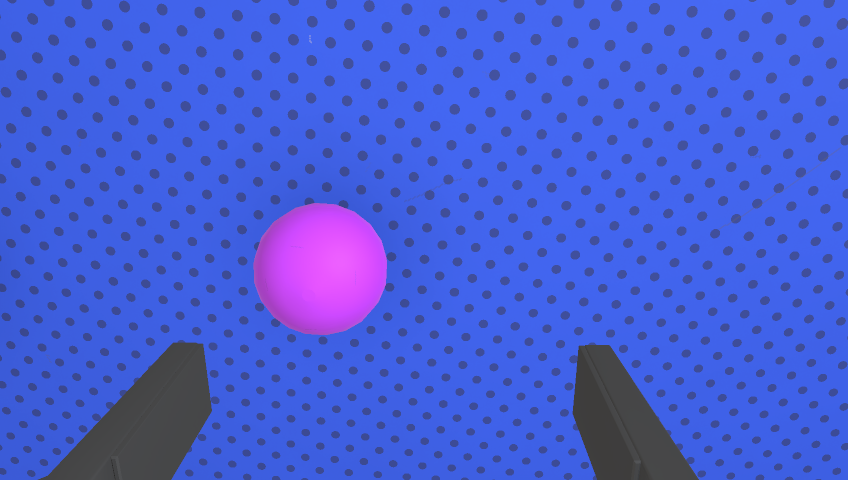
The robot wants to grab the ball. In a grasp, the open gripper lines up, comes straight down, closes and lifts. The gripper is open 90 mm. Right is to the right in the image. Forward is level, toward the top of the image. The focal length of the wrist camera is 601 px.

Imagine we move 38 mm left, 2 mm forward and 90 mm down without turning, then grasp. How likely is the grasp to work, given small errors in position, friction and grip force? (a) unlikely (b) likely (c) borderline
b
